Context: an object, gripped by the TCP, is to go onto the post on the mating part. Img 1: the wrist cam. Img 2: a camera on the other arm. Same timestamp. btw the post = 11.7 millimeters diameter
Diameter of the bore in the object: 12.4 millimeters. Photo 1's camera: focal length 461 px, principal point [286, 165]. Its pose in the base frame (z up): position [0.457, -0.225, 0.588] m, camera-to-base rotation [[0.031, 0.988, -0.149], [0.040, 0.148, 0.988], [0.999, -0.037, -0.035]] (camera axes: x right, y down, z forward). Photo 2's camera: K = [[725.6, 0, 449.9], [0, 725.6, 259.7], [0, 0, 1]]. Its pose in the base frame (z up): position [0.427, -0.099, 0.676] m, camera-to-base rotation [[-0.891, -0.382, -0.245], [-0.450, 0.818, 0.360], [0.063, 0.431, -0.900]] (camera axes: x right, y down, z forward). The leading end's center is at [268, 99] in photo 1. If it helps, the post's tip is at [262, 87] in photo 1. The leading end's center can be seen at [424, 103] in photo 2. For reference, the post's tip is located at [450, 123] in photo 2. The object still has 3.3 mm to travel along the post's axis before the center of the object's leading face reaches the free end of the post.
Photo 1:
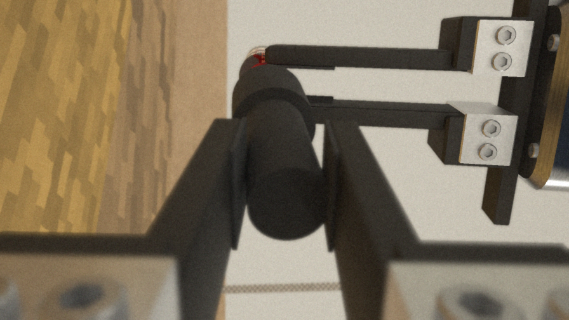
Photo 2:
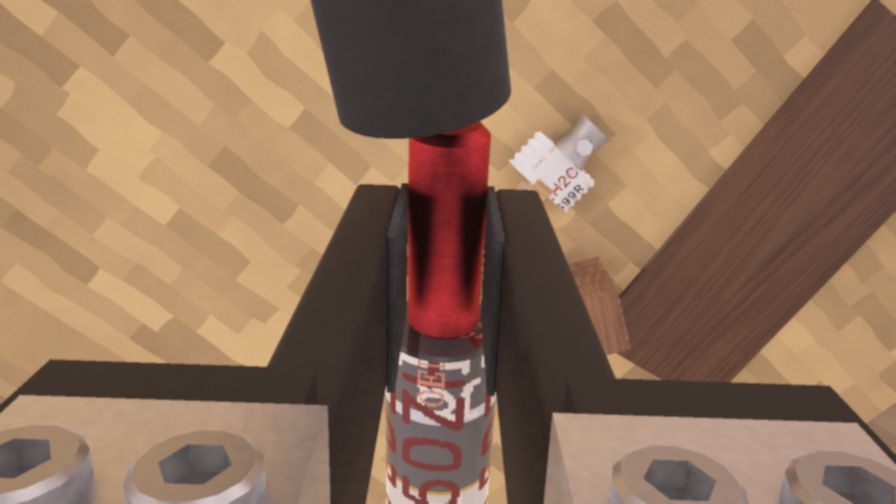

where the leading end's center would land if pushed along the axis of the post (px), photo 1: [268, 98]
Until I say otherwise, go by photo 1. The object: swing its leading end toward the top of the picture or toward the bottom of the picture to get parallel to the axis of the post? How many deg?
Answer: down, 10°
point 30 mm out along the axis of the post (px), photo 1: [263, 101]
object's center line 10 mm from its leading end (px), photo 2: [412, 29]
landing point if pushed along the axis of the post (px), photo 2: [424, 126]
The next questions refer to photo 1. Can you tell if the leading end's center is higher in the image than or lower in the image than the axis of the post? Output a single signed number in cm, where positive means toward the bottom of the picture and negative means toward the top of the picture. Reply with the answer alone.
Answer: 0.36
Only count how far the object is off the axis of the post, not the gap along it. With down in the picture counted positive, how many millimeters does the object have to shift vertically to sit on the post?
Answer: -3.6 mm
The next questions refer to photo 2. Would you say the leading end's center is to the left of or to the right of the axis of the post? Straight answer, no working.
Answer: left
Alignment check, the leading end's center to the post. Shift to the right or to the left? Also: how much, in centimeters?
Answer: right, 0.36 cm
